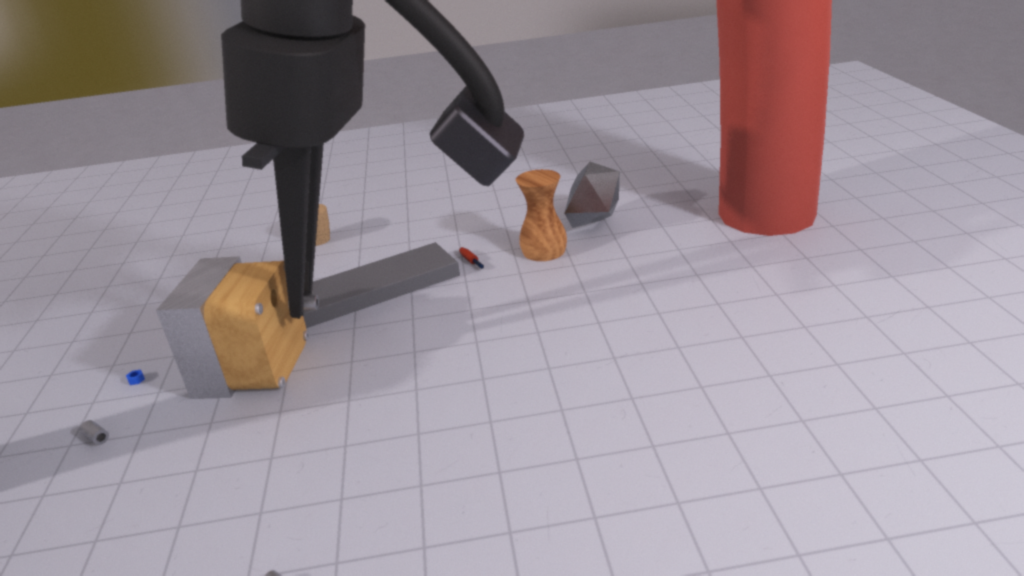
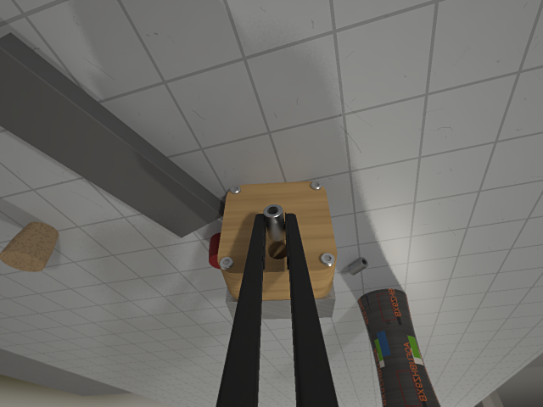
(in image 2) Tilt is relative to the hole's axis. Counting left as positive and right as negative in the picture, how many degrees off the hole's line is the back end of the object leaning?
3°

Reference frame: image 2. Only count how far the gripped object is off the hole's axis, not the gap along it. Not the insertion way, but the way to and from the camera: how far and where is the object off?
3 mm too far from the camera

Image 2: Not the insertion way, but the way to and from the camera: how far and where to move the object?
3 mm closer to the camera

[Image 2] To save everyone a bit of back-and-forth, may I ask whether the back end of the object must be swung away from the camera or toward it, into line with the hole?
Toward
